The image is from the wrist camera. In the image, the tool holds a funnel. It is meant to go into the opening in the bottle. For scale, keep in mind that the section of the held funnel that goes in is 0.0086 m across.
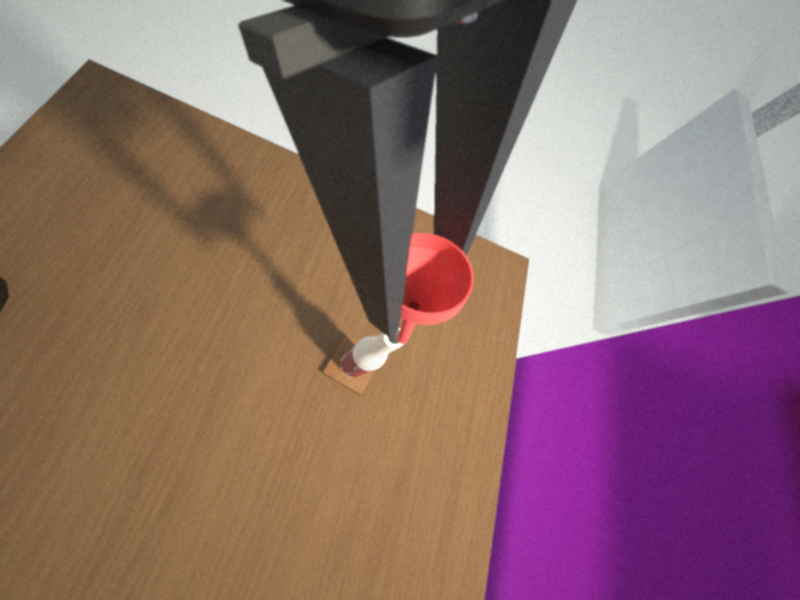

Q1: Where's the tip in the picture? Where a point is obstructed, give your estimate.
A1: (402, 339)
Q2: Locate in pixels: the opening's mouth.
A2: (394, 337)
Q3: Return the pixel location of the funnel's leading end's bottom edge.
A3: (402, 344)
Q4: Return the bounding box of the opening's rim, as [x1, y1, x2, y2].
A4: [387, 329, 401, 344]
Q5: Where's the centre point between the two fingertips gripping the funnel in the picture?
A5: (416, 296)
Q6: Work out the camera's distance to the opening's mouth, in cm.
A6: 22.7 cm
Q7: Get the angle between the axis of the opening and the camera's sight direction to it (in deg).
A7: 20.8
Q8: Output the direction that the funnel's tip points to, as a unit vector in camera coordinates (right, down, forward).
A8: [-0.12, 0.47, 0.88]
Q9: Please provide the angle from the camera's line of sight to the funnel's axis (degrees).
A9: 22.4
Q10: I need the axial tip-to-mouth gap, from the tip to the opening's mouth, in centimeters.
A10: 0.15
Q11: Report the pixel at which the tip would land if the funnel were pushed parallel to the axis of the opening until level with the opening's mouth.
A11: (401, 339)
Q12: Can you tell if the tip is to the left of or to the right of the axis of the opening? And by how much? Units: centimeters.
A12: 0.50 cm right
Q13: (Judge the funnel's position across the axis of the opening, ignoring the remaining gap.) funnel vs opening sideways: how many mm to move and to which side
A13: 5.0 mm, left
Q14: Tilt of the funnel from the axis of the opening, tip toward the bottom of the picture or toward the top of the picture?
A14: down
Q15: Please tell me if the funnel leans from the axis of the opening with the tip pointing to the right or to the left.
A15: right
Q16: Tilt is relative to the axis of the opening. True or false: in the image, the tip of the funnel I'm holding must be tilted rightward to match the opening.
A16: False
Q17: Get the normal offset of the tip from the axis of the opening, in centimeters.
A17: 0.52
